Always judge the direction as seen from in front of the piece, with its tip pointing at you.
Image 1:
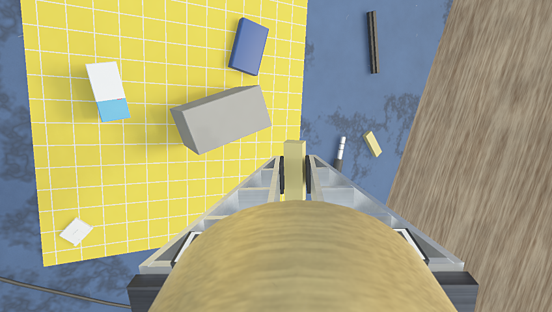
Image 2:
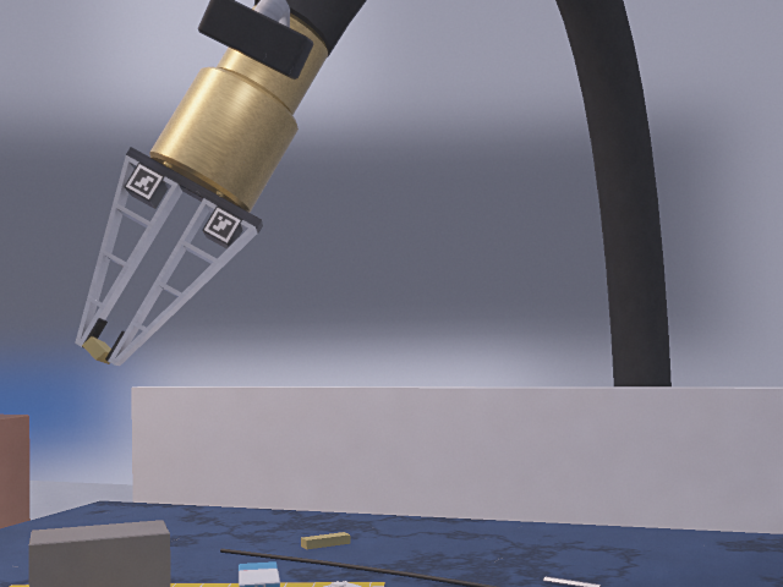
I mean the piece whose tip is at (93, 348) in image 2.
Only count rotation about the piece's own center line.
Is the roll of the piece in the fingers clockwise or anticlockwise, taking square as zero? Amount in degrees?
Clockwise, 18°
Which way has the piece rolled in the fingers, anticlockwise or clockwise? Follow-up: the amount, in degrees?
Clockwise, 18°
